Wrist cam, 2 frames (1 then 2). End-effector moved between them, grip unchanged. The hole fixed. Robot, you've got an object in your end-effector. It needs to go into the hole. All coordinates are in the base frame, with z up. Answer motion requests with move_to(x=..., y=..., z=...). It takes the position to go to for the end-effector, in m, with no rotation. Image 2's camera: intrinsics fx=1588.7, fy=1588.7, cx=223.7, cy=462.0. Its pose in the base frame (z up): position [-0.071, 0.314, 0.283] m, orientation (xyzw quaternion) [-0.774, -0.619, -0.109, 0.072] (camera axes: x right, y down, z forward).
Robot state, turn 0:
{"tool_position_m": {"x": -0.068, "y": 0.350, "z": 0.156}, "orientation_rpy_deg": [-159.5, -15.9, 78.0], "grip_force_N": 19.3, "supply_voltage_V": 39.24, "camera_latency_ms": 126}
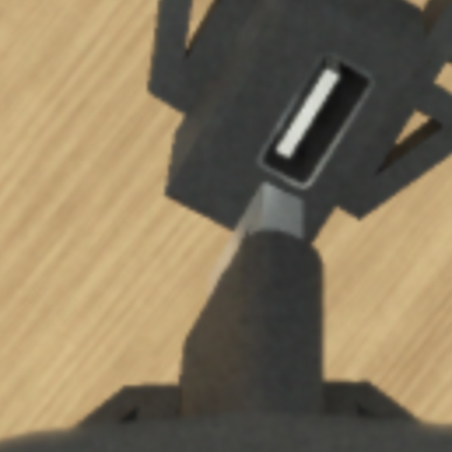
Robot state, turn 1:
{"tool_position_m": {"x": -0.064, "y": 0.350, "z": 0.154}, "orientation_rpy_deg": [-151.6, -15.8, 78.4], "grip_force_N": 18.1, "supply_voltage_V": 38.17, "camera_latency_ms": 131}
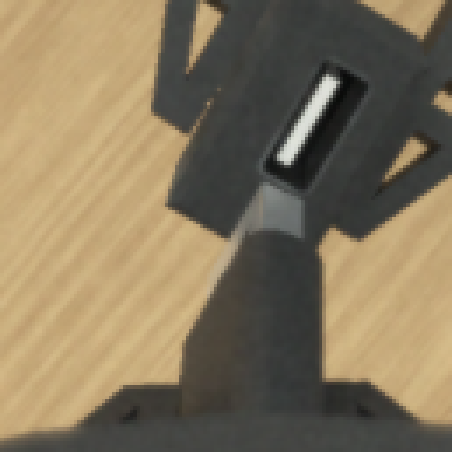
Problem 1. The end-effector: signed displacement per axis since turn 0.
{"x": 0.004, "y": 0.000, "z": -0.002}

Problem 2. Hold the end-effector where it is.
move_to(x=-0.064, y=0.350, z=0.154)
